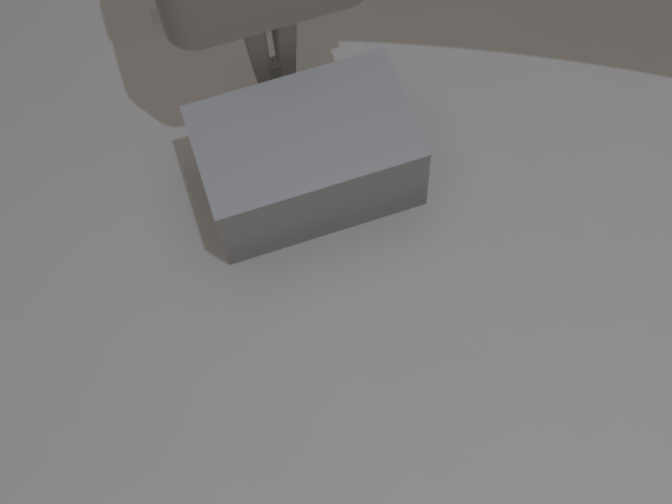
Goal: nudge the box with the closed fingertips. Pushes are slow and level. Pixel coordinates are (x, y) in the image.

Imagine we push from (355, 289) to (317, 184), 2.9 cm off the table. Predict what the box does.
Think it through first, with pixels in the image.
In the image, it goes mostly up.
The center of mass is at (306, 156).
The push's line passes through the center of mass.
Pushing up, through the center of mass, slides it with almost no turn.
Answer: It slides along with almost no turn.
